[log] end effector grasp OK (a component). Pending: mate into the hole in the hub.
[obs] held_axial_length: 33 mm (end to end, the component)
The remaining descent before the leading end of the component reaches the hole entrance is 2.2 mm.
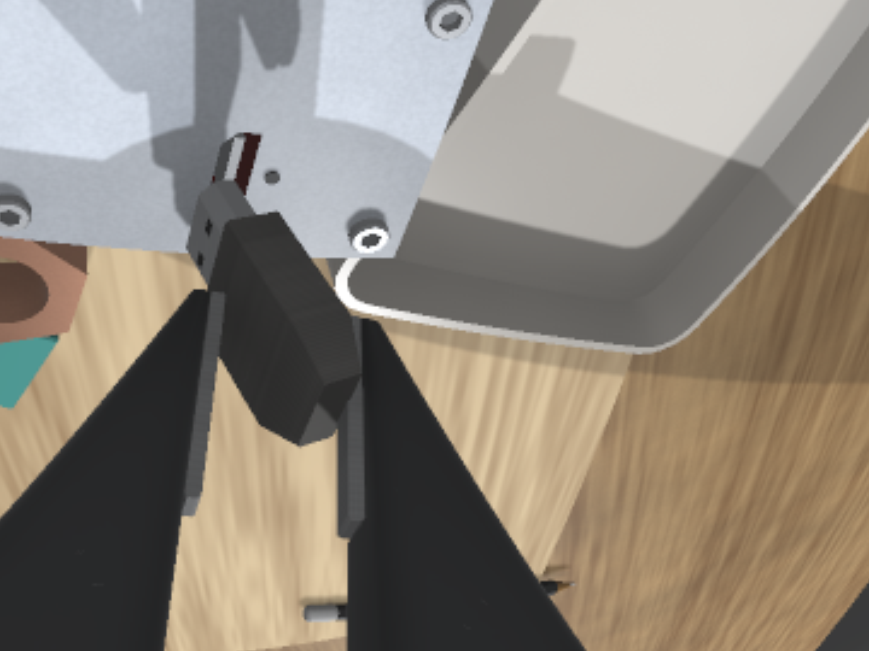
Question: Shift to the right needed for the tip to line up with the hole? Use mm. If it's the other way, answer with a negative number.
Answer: 4

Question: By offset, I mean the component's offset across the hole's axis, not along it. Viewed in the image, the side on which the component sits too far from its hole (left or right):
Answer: Left

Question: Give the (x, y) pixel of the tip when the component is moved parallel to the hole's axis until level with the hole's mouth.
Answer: (205, 207)

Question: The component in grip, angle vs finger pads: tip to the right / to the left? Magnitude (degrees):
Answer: 30° left

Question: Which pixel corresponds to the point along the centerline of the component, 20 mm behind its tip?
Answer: (276, 331)

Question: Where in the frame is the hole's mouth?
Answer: (232, 174)

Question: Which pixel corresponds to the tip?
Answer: (206, 218)

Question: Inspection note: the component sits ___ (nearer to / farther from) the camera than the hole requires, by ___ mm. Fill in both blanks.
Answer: Farther from, 5 mm

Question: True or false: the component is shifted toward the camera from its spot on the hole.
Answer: False

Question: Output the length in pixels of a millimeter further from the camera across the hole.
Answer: 5.6

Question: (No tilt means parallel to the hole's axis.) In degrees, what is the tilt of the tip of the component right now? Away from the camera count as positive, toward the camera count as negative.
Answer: -6°
